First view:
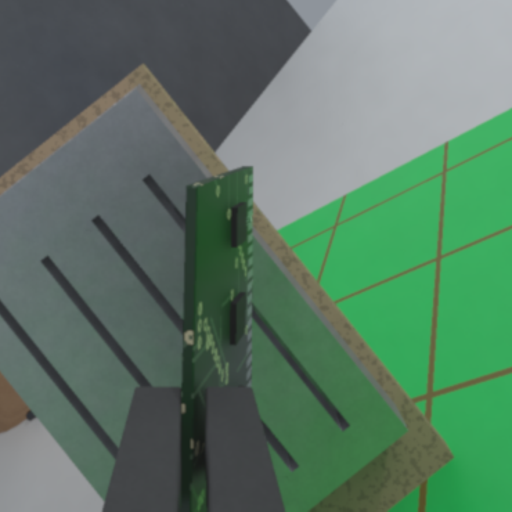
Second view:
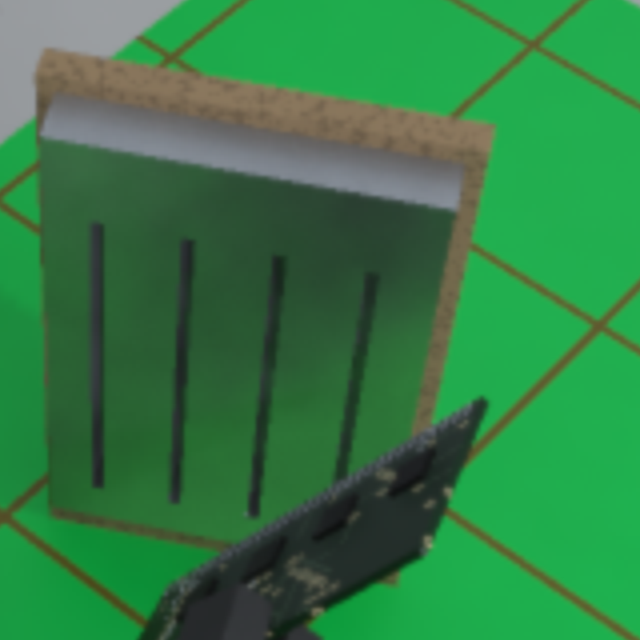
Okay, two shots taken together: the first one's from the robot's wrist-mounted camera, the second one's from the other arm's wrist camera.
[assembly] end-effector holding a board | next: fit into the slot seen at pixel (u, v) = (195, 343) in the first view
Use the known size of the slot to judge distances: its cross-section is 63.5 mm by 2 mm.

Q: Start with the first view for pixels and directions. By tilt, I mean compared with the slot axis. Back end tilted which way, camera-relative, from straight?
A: Toward the camera.

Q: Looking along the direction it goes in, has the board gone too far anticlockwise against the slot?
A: No

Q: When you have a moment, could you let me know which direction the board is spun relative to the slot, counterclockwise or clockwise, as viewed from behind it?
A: Clockwise

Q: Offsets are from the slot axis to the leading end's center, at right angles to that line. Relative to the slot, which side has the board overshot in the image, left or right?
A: Right

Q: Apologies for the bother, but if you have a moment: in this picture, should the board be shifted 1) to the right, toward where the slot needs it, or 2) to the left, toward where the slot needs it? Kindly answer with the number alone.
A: 2

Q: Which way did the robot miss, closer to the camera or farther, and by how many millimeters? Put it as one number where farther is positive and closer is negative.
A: -5.6 mm

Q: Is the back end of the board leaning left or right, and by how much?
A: Left, 16.0°

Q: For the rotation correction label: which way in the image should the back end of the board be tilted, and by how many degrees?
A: Right, 16.0°
